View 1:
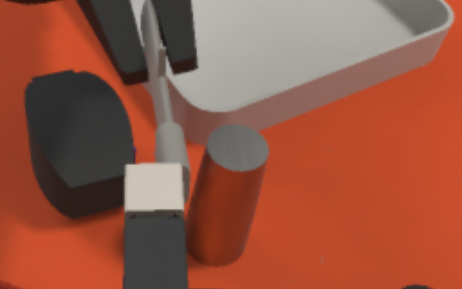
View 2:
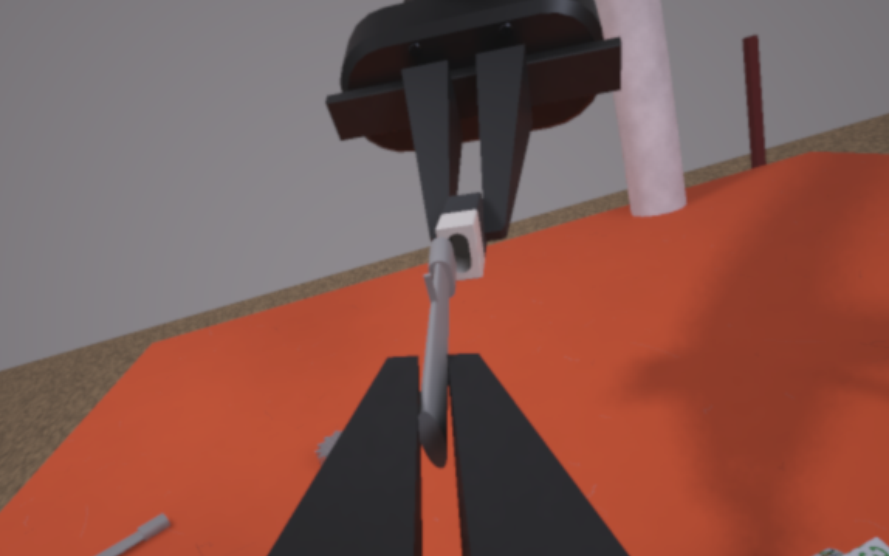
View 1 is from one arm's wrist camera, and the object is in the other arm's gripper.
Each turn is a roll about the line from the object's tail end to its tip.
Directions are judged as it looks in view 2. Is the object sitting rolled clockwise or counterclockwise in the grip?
counterclockwise
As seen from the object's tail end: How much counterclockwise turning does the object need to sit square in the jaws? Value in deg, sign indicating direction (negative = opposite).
-11
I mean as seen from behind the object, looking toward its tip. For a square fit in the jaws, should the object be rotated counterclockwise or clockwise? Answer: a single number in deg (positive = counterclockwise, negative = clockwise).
-11
